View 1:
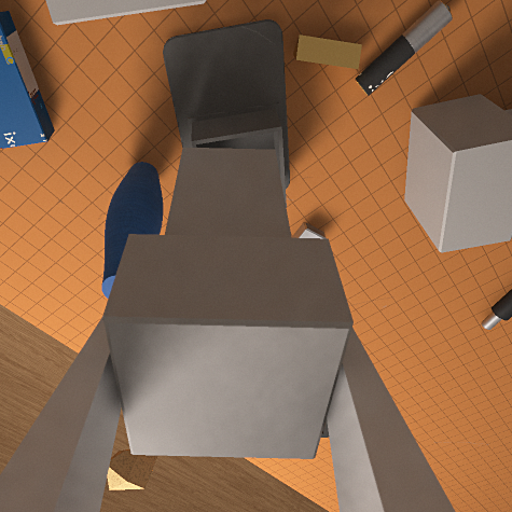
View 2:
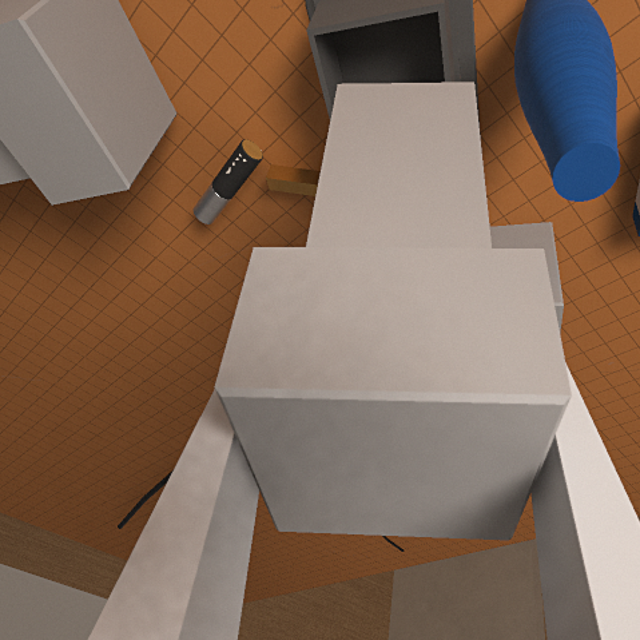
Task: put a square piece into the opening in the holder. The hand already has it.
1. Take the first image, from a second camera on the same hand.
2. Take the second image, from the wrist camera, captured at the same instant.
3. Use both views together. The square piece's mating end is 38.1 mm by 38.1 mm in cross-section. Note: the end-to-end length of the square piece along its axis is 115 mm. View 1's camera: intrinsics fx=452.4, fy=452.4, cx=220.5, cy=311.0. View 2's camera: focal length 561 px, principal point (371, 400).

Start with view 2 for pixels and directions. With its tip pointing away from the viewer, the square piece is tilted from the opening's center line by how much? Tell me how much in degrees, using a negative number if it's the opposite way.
-1
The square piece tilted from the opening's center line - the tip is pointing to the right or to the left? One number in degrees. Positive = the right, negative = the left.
-3
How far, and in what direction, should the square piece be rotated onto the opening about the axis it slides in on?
10 degrees counterclockwise
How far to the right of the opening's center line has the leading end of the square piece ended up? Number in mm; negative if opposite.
+9
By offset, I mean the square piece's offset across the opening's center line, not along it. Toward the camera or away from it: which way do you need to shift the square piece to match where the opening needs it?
Toward
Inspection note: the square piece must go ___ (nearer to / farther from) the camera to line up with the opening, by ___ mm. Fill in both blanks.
Nearer to, 4 mm
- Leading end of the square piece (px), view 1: (227, 191)
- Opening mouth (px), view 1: (241, 176)
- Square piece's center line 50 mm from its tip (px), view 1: (226, 255)
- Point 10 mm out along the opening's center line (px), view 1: (243, 185)
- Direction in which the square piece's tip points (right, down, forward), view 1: [0.02, -0.66, 0.75]
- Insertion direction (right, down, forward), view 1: [-0.03, -0.67, 0.74]
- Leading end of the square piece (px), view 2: (404, 148)
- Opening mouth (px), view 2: (386, 89)
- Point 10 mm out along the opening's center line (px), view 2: (383, 104)
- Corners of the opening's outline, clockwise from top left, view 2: (314, 35), (438, 11), (450, 137), (343, 153)
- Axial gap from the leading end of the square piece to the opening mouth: 26 mm
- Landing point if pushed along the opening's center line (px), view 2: (410, 107)
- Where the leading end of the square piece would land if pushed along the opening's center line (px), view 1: (225, 165)
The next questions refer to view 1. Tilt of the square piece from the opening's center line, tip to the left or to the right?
Right
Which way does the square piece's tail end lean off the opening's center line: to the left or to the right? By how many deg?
Left, 3°
